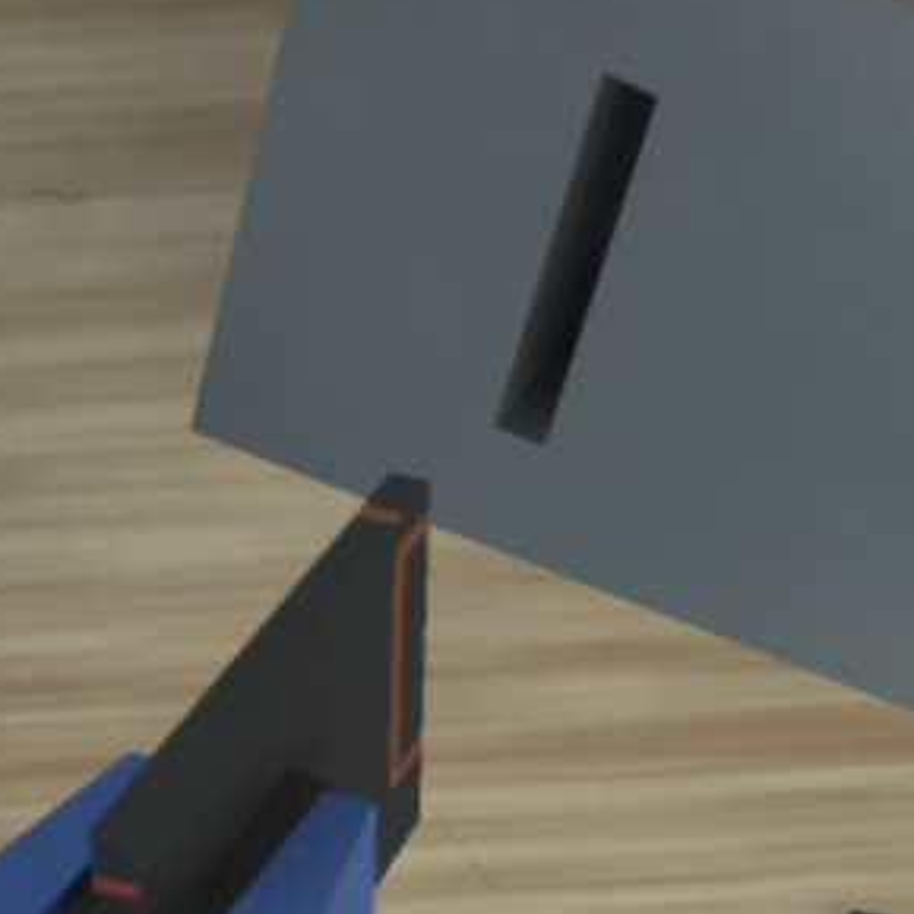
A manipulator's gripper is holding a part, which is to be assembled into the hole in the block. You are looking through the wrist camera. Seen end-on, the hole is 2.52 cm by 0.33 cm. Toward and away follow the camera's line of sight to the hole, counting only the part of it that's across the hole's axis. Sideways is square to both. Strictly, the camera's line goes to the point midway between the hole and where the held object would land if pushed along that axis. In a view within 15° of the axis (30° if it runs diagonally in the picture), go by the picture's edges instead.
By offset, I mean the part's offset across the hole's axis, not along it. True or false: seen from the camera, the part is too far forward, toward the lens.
False
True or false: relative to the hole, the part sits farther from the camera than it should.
True
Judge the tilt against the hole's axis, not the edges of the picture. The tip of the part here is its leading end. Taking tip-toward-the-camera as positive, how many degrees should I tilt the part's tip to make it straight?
-3 degrees
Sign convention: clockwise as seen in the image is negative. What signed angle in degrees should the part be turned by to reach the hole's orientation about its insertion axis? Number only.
-11
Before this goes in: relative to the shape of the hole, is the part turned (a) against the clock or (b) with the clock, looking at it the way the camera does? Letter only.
a
